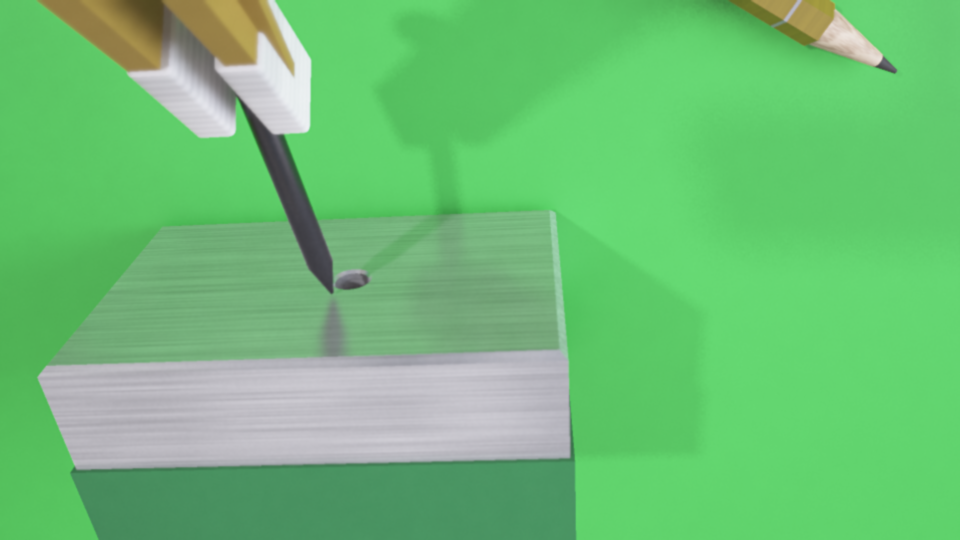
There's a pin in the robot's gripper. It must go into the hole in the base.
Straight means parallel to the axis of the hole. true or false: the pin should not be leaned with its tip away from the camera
true
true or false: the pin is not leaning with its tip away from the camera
false
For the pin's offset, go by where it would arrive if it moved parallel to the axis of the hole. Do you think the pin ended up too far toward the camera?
Yes
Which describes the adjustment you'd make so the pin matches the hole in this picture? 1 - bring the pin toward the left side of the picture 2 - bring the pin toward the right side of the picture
2
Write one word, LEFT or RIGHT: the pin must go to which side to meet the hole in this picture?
RIGHT
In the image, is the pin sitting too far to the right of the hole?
No
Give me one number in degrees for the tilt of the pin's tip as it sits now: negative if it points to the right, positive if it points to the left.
-9°
